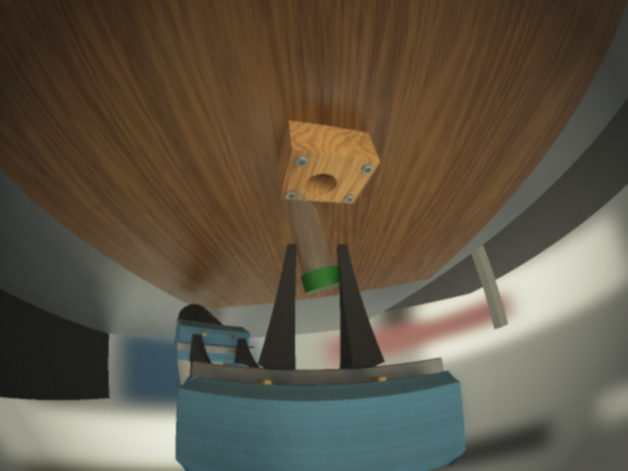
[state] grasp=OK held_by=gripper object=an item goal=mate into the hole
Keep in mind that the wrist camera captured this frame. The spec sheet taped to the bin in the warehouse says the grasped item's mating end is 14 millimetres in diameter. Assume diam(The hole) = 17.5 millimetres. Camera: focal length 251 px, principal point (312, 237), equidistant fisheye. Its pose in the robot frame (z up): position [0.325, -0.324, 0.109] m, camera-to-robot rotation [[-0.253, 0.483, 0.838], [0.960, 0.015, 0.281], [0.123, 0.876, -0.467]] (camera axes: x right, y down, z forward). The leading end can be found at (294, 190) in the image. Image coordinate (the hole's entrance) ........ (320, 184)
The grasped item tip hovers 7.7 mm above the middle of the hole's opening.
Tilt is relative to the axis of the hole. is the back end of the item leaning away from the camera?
yes
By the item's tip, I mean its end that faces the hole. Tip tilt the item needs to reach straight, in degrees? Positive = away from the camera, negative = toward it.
+11°
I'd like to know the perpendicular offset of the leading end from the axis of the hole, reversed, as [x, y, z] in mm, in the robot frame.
[3.1, 15.5, 0.0]
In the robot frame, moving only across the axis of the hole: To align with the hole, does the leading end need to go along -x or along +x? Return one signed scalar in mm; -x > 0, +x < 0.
-3.1
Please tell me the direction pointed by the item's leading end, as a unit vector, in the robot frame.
[-0.13, -0.20, -0.97]
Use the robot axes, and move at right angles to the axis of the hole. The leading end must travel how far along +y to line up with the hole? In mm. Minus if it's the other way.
15.5
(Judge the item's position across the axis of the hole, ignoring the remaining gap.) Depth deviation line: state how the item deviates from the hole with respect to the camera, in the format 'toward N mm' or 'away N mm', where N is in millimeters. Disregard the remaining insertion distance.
toward 8.1 mm
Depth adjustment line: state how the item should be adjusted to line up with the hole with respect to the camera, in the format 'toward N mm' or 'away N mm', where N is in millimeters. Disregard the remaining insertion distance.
away 8.1 mm
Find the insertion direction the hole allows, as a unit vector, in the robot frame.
[0.00, 0.00, -1.00]
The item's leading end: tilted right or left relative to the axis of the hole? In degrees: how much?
left, 8°
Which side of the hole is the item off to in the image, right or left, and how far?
Left, 13.6 mm
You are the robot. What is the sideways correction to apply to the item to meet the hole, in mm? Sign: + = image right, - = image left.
+13.6 mm
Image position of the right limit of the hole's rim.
(337, 182)
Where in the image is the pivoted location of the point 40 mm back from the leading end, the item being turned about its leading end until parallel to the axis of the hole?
(303, 266)
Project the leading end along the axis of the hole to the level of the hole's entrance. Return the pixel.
(293, 178)
